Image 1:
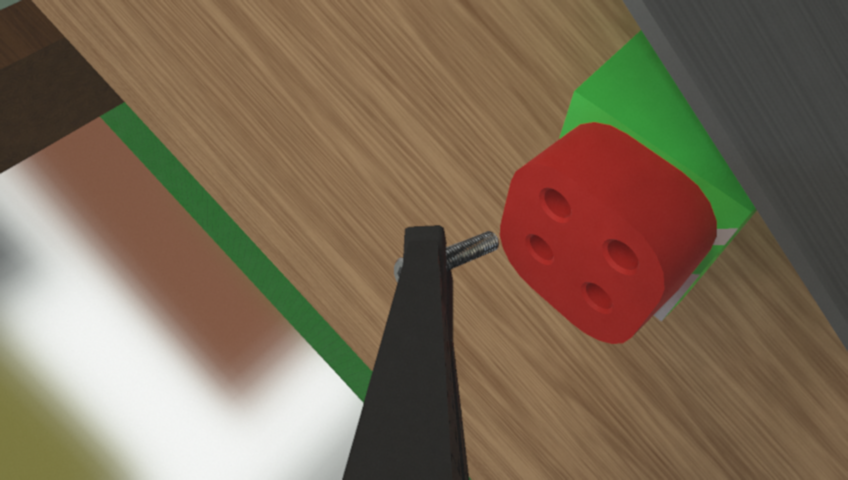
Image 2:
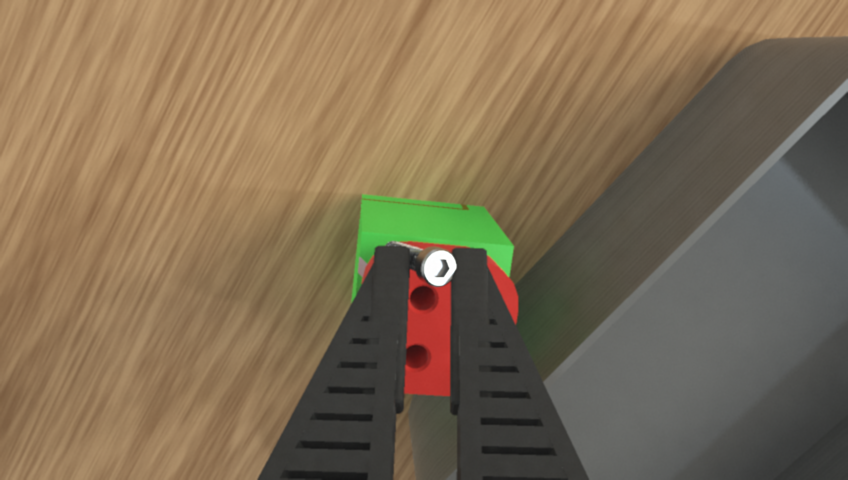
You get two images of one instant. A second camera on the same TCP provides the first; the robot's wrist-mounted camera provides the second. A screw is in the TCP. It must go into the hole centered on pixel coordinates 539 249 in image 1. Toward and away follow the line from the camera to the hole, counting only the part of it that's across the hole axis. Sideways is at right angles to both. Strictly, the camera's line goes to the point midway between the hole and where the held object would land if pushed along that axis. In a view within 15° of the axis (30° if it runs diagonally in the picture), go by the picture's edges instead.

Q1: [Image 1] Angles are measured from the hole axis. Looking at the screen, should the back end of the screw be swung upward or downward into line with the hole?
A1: downward
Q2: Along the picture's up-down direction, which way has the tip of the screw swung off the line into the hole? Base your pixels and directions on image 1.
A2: Downward
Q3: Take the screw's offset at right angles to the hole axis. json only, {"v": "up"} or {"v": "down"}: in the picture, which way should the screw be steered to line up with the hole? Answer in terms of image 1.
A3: {"v": "down"}
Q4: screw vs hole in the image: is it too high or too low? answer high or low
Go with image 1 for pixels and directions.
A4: high
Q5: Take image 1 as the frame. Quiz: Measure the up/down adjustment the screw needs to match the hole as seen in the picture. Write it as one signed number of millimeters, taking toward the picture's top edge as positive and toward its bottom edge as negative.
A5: -8.0 mm
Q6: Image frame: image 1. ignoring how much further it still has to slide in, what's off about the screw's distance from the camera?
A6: it's too far
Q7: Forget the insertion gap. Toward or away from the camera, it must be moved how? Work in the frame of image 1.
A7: Toward the camera
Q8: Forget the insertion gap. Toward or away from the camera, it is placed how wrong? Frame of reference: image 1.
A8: Too far away from the camera
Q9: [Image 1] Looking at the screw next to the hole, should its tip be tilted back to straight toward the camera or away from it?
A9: Its tip should be tilted back toward the camera.
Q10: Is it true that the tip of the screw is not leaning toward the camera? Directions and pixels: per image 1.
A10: Yes
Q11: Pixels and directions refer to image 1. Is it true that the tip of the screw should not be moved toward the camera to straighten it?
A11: No
